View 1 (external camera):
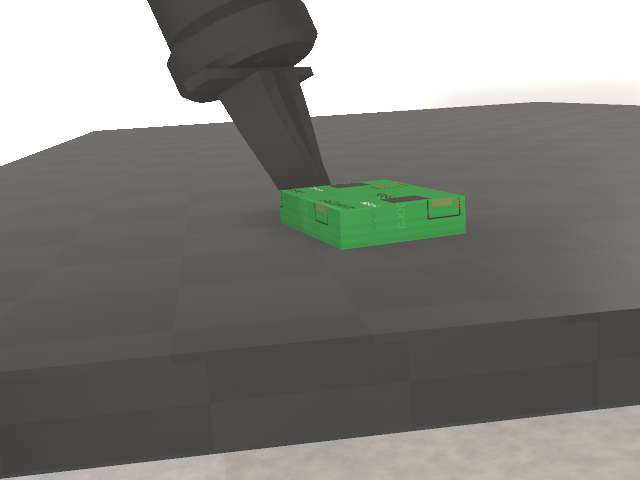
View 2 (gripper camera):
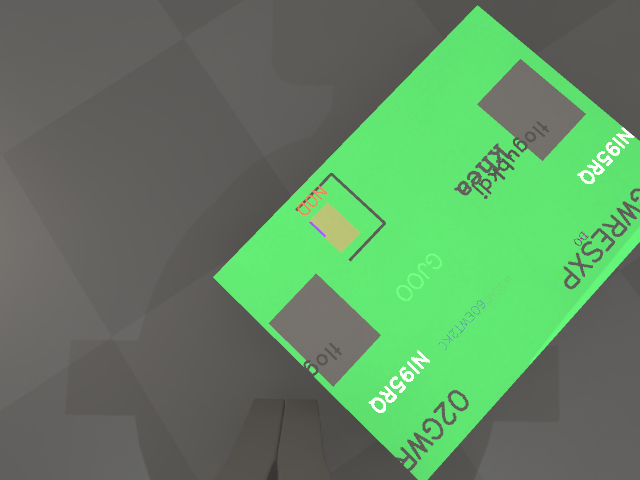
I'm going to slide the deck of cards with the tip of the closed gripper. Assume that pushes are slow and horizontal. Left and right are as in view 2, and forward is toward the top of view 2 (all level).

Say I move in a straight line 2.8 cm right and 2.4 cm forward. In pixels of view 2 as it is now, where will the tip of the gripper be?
(409, 336)

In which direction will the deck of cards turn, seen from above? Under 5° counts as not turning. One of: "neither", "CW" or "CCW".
CCW
